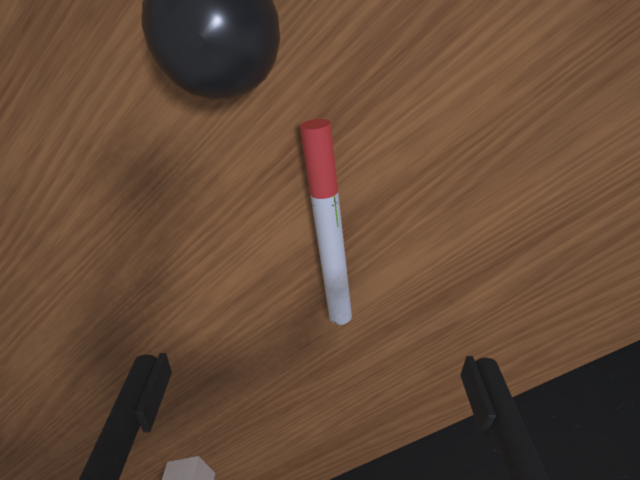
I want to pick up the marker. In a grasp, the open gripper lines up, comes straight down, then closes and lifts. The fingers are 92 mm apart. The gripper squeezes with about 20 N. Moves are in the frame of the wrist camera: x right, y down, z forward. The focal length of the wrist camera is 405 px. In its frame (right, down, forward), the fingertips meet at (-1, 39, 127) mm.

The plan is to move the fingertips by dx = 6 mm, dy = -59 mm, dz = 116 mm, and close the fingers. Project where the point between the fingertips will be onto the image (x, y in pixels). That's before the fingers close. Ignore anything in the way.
(328, 205)

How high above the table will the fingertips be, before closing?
4 mm

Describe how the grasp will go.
It's held firmly, and lifts cleanly.
